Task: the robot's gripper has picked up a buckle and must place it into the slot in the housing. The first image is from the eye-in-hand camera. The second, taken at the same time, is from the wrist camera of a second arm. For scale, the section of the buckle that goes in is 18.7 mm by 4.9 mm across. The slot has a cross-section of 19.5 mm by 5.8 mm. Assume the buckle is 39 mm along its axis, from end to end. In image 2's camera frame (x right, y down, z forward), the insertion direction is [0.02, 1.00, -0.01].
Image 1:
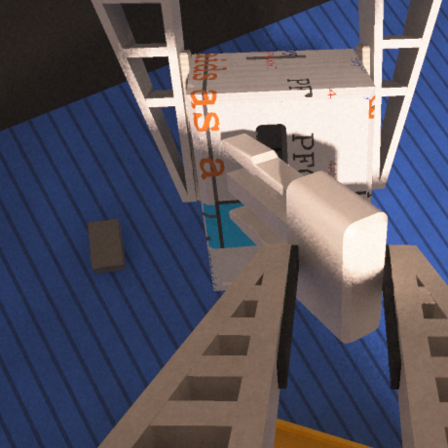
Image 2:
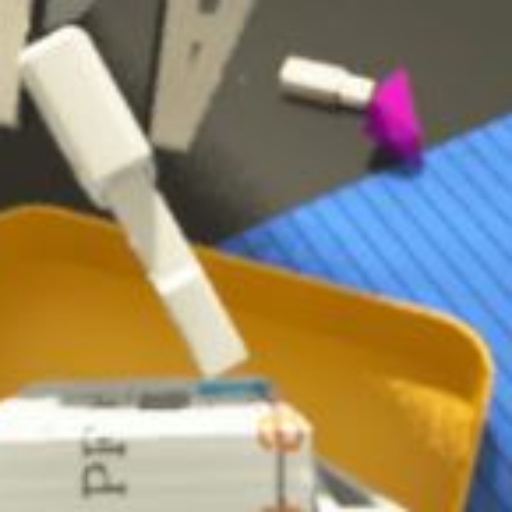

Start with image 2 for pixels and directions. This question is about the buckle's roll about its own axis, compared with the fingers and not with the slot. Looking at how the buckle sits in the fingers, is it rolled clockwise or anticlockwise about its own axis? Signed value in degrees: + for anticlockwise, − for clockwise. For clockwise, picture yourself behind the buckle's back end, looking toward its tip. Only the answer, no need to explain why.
-1

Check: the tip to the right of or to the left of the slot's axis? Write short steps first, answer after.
Tip at (224, 363), slot at (164, 401)
Gap along the axis ≈ 4.2 mm
Pushed straight in, it lands at (225, 400)
Its miss has a component of 60.8 px to the right
Scale that way ≈ 8.79 px/mm
Offset = 60.8 / 8.79 = 6.9 mm
=> right

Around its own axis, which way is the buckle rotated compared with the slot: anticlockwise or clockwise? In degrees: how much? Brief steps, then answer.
Across its tip, its midline runs from (205, 374) to (243, 352)
Matched to the slot, that would run from (205, 374) to (243, 352)
So it's rolled about 0°
=> 0°

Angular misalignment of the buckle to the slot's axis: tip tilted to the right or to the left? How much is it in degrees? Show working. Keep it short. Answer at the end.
Tip at (224, 363)
30 mm back along its center line: (95, 131)
If it were straight, that would be at (218, 97)
The difference has a component of 124.4 px to the left
At about 8.82 px/mm, that's 124.4 / 8.82 = 14.1 mm
Its back end leans asin(14.1 / 30) = 28° that way, so its tip points to the right
=> right, 28°

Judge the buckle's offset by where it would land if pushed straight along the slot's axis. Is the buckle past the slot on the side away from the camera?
No

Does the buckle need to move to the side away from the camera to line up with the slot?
Yes
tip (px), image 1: (237, 177)
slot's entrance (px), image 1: (273, 170)
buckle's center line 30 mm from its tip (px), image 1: (332, 255)
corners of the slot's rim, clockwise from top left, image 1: (255, 125), (286, 123), (290, 212), (262, 214)
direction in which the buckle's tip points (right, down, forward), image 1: [-0.61, -0.48, 0.64]
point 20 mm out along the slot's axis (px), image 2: (161, 225)
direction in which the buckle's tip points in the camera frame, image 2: [0.49, 0.87, 0.00]
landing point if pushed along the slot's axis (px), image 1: (237, 167)
